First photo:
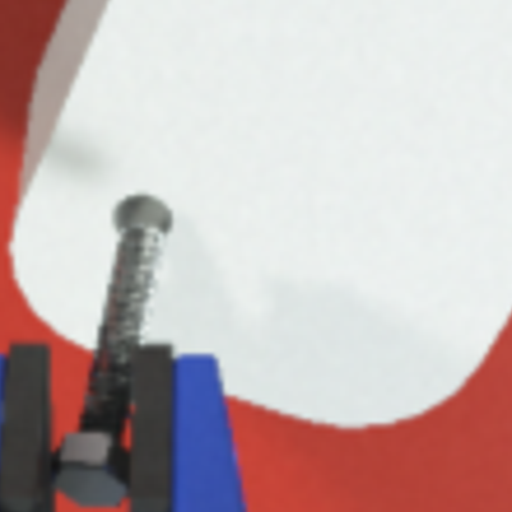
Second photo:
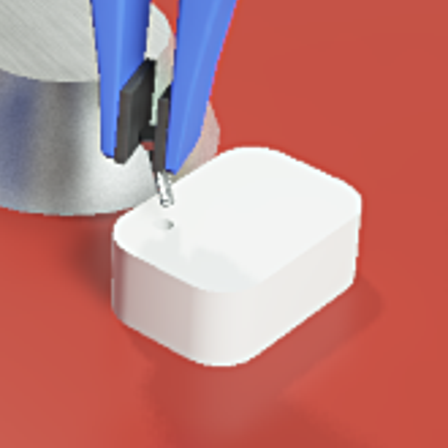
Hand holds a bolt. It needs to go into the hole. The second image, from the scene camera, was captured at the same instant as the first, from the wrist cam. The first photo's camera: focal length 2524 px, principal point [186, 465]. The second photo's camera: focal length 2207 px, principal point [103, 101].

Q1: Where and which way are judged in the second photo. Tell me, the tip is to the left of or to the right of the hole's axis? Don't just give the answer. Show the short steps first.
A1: Tip at [167, 202], hole at [163, 224]
Gap along the axis ≈ 4.0 mm
Pushed straight in, it lands at [167, 220]
Its miss has a component of 3.4 px right
Scale that way ≈ 5.25 px/mm
Offset = 3.4 / 5.25 = 0.6 mm
Answer: Right
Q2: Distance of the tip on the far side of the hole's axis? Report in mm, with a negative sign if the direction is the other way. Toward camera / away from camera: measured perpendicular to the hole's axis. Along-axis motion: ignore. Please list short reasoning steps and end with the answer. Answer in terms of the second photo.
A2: The second photo: tip at [167, 202], hole at [163, 224]
The first photo: tip at [142, 237], hole at [142, 219]
Let g be the gap along the axis, d the offset away from the second photo's camera, and s the offset to the right in the second photo
s ≈ 0.6 mm
In the second photo it looks 4.1 mm out along the axis: 0.83 g + 0.56 d = 4.1
In the first photo it looks 1.1 mm out along the axis: 0.59 g - 0.75 d - 0.29 s = 1.1
Solving: g = 4.0 mm, d = 1.4 mm
Answer: +1.4
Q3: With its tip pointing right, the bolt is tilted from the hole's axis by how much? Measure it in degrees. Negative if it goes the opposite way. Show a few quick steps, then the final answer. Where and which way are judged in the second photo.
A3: Tip at [167, 202]
10 mm back along its center line: [158, 165]
If it were straight, that would be at [169, 158]
The difference has a component of 10.6 px left
At about 5.35 px/mm, that's 10.6 / 5.35 = 2.0 mm
Its rear end leans asin(2.0 / 10) = 12° that way, so its tip points right
Answer: +12
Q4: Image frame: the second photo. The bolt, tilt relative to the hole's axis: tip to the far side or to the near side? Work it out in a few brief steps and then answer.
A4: Tip at [167, 202]
10 mm back along its center line: [158, 165]
If it were straight, that would be at [169, 158]
The difference has a component of 6.3 px to the near side
At about 2.9 px/mm, that's 6.3 / 2.9 = 2.2 mm
Its rear end leans asin(2.2 / 10) = 13° that way, so its tip points to the far side
Answer: Far side
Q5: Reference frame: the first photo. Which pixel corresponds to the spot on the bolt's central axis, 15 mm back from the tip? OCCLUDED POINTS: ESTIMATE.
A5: [100, 434]
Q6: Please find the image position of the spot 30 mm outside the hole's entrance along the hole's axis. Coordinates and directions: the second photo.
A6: [169, 87]
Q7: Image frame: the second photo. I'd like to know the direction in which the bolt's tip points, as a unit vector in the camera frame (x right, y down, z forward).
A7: [0.19, 0.72, 0.67]
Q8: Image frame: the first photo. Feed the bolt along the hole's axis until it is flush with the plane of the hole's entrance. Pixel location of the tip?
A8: [145, 199]
